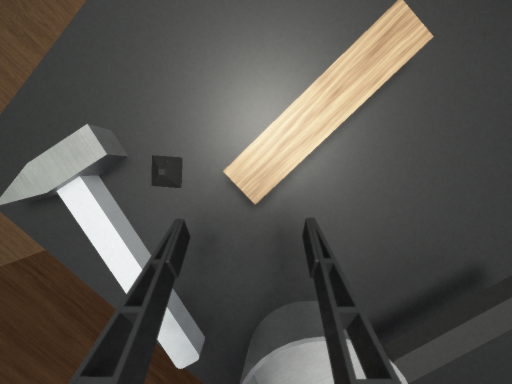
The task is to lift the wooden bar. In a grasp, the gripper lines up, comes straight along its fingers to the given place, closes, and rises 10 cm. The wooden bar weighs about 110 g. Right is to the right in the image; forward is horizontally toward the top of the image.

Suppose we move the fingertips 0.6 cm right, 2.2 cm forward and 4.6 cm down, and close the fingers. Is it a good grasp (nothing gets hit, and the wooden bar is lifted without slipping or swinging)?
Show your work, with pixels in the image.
Open fingertips: (212, 187) and (300, 186)
Their height above the table: 2.0 cm
Way in: clear.
The fingers overlap it by 1.3 cm from their tips.
They meet a corner or a slope.
That's too steep for friction to hold.
Answer: No
